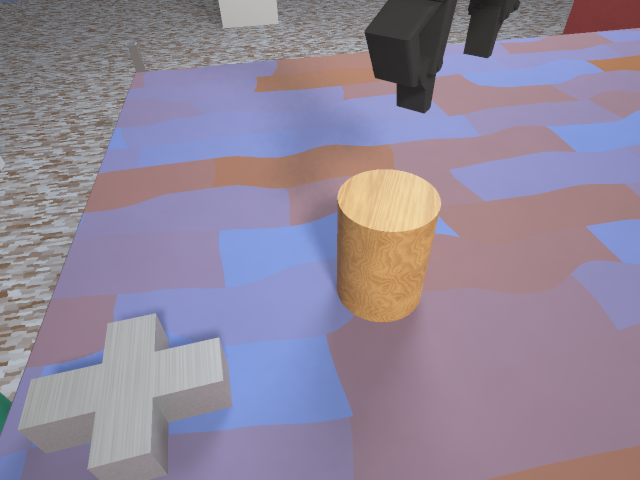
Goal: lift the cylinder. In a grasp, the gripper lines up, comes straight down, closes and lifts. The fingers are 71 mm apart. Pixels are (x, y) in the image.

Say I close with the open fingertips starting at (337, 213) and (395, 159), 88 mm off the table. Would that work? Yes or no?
No
